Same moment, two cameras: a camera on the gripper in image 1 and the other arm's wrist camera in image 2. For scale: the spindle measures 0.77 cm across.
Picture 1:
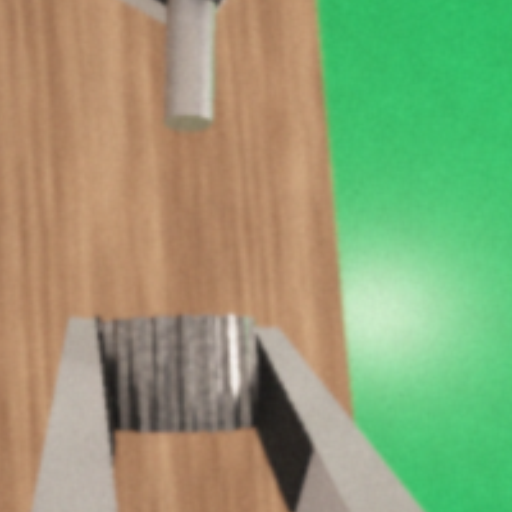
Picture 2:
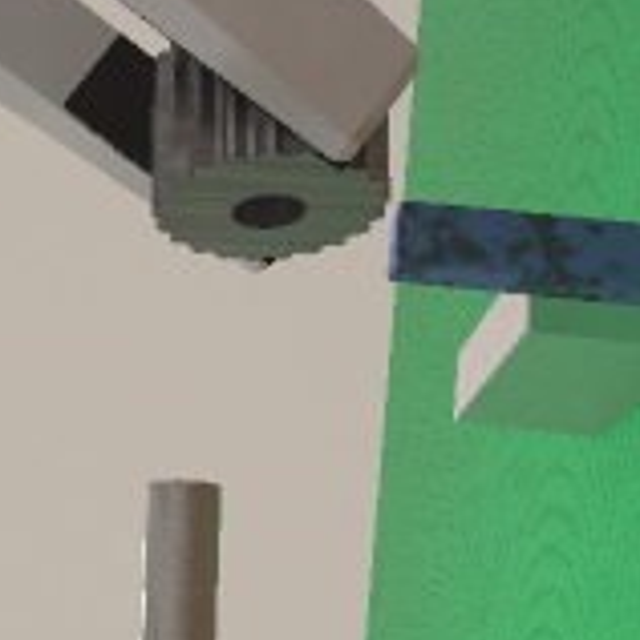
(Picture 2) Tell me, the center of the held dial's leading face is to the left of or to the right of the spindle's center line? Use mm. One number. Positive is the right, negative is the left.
7.8

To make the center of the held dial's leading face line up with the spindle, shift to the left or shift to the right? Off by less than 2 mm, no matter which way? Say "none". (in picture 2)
left

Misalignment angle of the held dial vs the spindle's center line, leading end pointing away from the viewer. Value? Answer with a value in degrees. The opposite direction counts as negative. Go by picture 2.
-3.2

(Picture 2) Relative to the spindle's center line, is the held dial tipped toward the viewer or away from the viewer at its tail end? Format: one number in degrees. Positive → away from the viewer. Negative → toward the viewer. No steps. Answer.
3.2

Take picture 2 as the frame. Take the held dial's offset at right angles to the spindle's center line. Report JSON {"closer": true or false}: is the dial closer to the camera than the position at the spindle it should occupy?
{"closer": false}

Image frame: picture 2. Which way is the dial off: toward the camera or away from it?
Away from the camera, 2.4 mm.

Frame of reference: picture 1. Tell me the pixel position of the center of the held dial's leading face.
[175, 321]

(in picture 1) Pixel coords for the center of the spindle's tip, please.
[187, 123]

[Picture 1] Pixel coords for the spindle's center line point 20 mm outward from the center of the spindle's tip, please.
[184, 249]

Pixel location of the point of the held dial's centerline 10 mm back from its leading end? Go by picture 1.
[178, 385]

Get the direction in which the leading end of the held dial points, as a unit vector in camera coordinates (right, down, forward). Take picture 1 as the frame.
[-0.02, -0.98, 0.18]

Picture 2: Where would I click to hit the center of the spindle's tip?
[184, 486]

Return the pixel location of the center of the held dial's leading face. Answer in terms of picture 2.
[268, 212]

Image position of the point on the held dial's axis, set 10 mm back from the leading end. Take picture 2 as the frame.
[268, 125]

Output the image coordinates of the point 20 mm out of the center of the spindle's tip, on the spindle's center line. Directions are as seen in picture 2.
[191, 299]

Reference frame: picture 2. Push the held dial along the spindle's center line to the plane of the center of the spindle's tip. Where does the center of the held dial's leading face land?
[259, 491]

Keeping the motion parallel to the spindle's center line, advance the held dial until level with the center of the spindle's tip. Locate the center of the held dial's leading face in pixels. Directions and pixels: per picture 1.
[180, 140]

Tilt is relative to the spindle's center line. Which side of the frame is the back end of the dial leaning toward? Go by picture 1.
Right

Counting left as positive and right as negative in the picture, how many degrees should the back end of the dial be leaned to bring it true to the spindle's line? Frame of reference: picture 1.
3.7°

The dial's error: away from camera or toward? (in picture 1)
Away from the camera.
